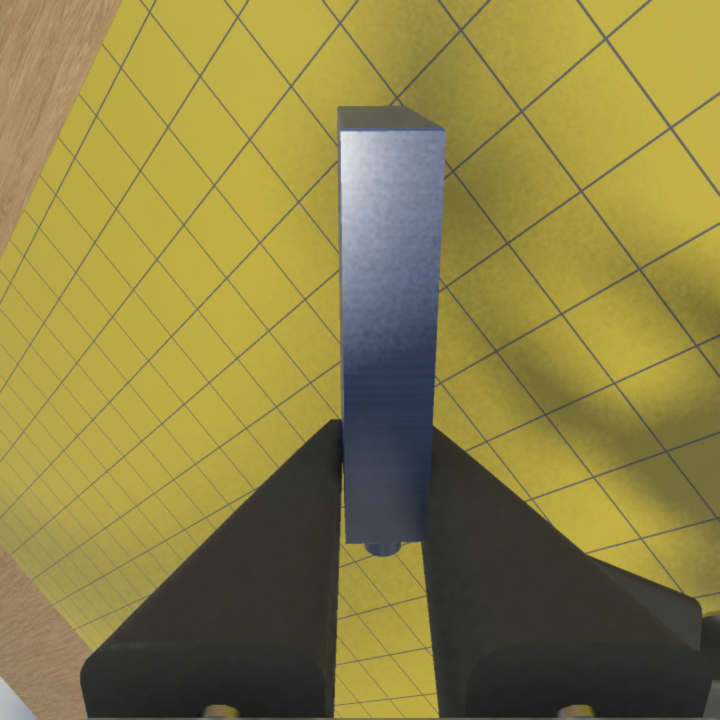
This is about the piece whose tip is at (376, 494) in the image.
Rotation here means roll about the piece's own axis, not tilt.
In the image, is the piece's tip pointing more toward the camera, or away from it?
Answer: away
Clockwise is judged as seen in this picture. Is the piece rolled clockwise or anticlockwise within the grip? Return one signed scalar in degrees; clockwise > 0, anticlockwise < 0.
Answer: -2
